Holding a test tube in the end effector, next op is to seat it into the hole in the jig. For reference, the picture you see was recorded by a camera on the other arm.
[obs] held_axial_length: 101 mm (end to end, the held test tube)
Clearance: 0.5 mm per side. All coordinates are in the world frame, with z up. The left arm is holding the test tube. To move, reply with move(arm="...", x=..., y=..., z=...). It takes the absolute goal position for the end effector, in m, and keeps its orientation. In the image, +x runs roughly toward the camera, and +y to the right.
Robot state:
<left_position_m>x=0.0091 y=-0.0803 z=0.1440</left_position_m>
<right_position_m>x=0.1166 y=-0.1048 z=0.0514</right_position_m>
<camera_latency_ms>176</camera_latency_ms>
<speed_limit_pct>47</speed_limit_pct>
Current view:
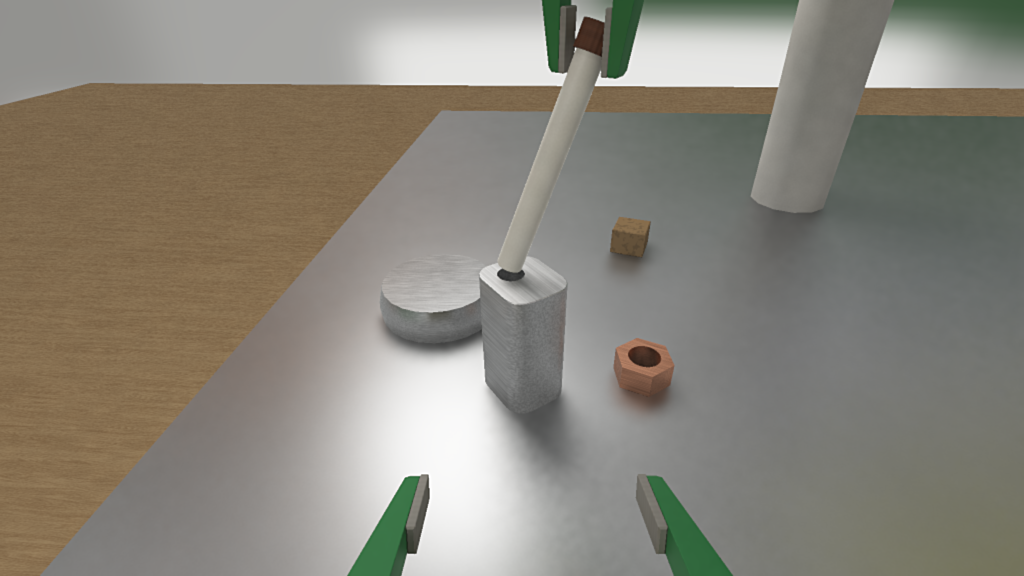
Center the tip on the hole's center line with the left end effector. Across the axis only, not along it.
move(arm="left", x=0.0100, y=-0.0795, z=0.1440)
